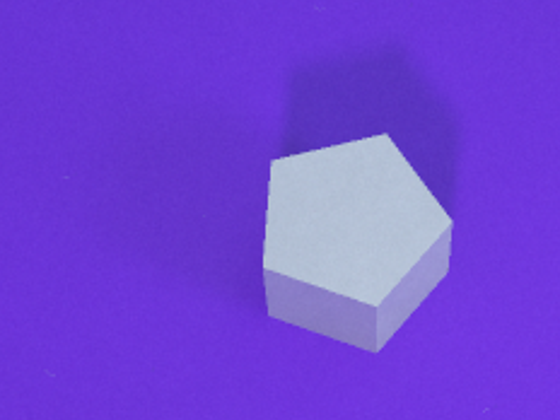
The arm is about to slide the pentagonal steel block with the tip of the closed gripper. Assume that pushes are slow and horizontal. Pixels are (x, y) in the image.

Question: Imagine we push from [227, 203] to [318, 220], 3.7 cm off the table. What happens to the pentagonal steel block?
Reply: It slides along with almost no turn.
